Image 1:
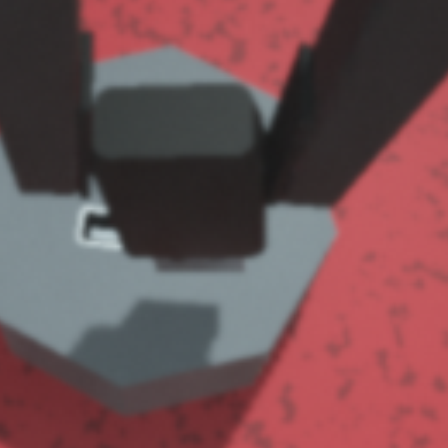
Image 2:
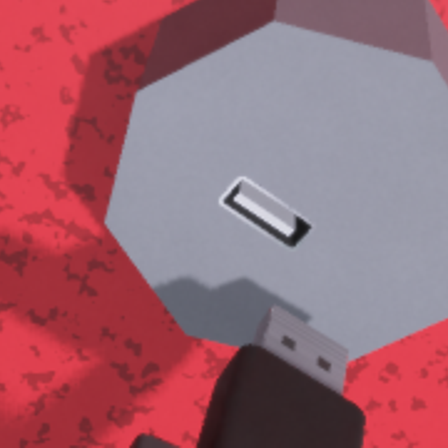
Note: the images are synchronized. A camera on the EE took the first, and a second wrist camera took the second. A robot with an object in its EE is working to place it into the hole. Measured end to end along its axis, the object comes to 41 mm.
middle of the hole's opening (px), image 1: (123, 229)
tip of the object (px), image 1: (200, 257)
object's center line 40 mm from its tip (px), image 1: (173, 125)
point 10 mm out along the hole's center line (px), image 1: (122, 204)
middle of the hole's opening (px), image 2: (267, 213)
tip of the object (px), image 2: (303, 337)
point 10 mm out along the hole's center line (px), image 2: (261, 260)
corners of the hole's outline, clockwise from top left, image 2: (241, 178), (313, 226), (292, 249), (221, 201)
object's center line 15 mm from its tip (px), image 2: (286, 416)
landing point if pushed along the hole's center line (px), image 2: (306, 287)
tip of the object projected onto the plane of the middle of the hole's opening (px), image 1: (197, 279)

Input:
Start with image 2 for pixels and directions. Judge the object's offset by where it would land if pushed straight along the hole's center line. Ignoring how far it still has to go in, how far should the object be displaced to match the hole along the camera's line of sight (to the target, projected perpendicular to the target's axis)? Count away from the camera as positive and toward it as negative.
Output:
-11.6 mm

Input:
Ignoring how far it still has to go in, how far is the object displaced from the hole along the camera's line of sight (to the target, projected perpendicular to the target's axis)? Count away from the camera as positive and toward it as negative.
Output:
+11.6 mm

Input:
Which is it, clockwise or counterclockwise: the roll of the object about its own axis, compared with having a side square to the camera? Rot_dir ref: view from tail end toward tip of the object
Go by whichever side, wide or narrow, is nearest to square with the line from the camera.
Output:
clockwise

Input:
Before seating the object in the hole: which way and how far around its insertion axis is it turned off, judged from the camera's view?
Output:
counterclockwise 7°

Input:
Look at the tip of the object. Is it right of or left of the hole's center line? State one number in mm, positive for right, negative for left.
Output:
6.3

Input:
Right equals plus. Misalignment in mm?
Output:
6.3 mm

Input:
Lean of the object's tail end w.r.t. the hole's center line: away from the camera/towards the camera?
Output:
towards

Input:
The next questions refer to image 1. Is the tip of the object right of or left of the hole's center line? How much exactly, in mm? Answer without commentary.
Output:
right, 10.9 mm

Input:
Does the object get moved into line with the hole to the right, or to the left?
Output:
left

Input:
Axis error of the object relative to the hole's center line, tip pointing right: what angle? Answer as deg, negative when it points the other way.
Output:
6
